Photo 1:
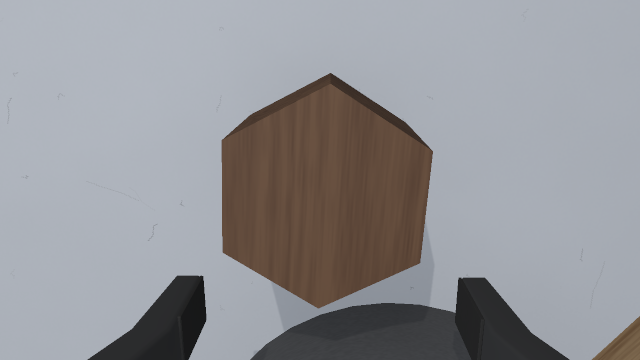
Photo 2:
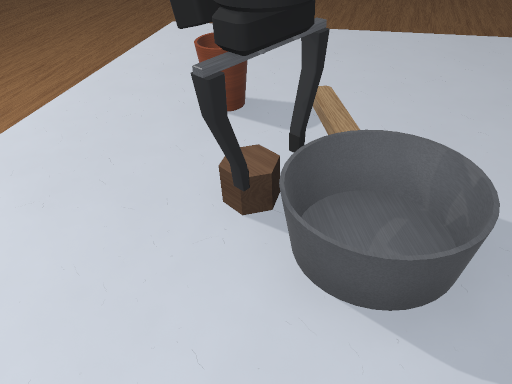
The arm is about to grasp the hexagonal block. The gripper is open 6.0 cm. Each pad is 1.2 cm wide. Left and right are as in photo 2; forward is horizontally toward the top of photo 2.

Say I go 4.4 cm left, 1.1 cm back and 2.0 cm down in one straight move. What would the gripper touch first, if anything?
The hexagonal block
